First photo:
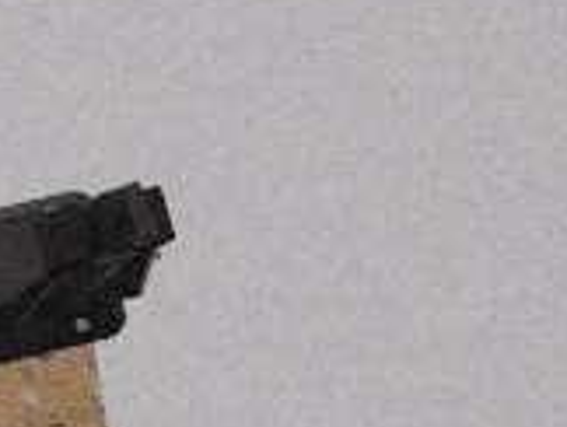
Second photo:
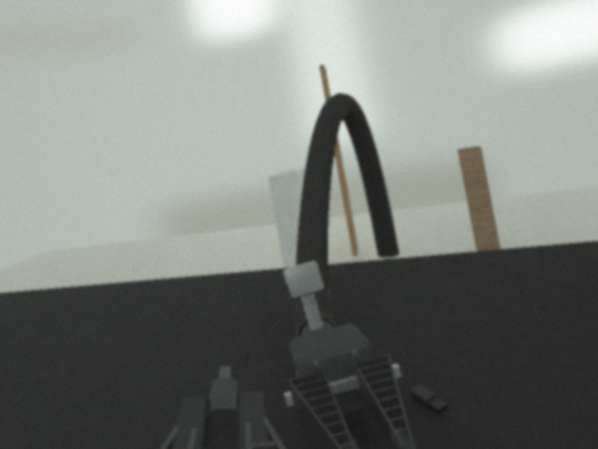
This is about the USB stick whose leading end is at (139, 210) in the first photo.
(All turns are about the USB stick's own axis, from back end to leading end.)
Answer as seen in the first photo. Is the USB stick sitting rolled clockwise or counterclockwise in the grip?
Counterclockwise
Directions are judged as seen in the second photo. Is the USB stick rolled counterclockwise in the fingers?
No
